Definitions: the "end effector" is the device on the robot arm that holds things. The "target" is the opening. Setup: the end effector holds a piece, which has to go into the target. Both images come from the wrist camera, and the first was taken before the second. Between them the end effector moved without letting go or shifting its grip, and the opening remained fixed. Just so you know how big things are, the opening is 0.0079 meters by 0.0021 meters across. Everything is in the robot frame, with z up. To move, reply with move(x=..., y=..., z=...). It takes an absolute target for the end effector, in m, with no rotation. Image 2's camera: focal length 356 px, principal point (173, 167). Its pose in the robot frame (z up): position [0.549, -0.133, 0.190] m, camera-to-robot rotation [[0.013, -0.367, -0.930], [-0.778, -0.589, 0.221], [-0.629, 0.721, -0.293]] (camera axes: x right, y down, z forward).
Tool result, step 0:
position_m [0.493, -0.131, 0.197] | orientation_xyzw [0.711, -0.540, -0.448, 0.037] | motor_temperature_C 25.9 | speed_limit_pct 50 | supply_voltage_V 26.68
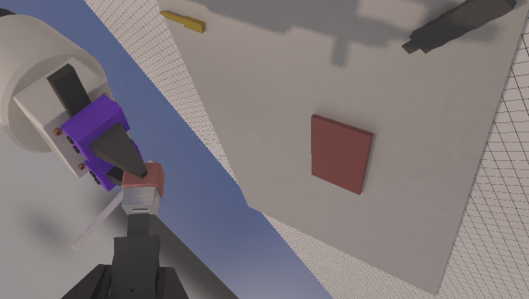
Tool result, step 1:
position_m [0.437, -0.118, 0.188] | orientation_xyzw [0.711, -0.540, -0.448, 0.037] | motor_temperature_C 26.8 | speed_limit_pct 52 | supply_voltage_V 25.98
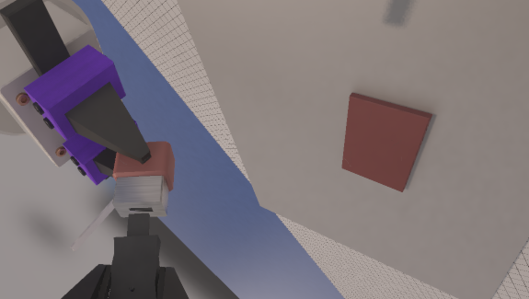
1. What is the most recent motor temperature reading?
26.8 C
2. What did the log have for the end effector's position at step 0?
[0.493, -0.131, 0.197]
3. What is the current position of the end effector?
[0.437, -0.118, 0.188]
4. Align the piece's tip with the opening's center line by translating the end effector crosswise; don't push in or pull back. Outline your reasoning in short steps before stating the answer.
Now at [0.437, -0.118, 0.188]
Move by [-0.001, 0.000, 0.000]
x: 0.437 - 0.001 = 0.436
y: -0.118 + 0.000 = -0.118
z: 0.188 + 0.000 = 0.188
=> move(x=0.436, y=-0.118, z=0.188)
